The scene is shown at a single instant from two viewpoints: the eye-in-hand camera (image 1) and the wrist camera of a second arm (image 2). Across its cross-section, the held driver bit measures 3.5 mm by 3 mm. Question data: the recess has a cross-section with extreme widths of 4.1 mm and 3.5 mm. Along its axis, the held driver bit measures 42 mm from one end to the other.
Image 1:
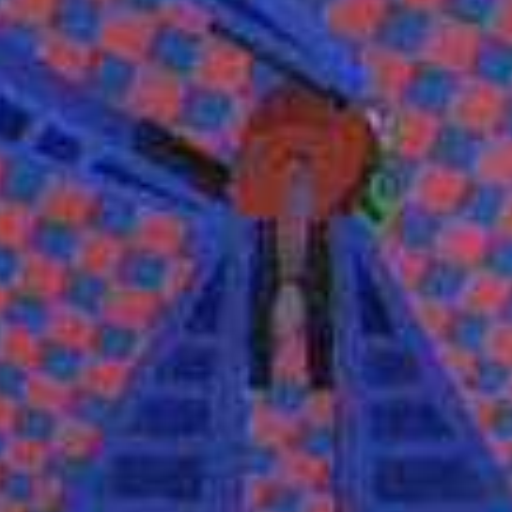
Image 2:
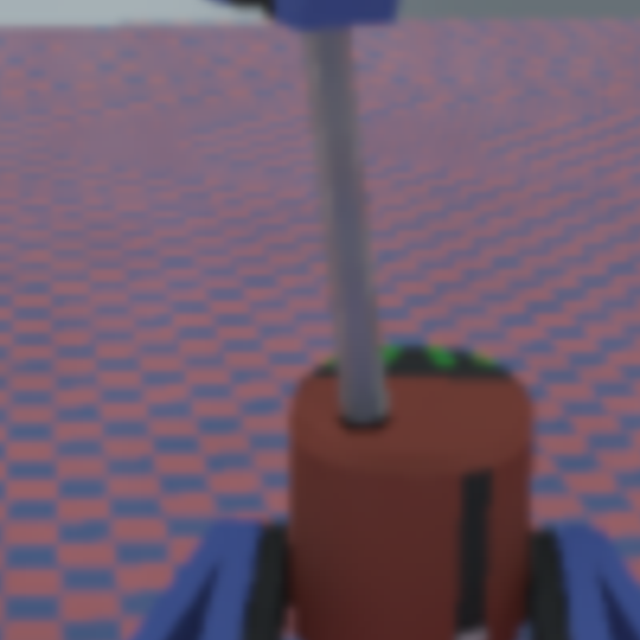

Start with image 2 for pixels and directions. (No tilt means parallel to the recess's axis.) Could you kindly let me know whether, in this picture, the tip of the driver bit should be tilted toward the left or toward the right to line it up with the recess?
The tip should be tilted toward the left.

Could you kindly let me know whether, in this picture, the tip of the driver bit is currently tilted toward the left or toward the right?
The tip is tilted toward the right.

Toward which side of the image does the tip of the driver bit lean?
Right
